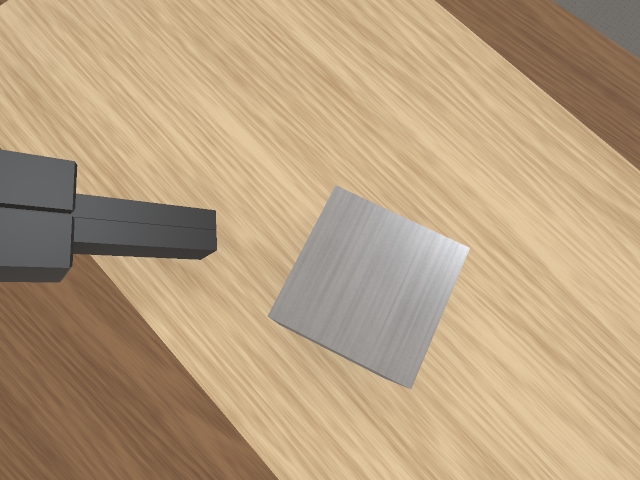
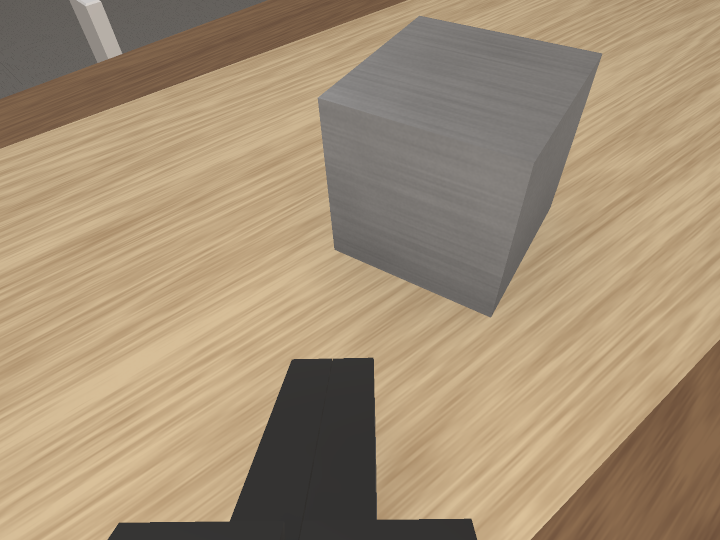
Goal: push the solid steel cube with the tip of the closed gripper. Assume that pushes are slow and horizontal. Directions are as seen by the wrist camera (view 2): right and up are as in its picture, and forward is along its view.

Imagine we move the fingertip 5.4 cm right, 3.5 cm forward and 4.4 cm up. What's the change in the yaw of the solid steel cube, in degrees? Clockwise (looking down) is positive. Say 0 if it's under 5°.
-43
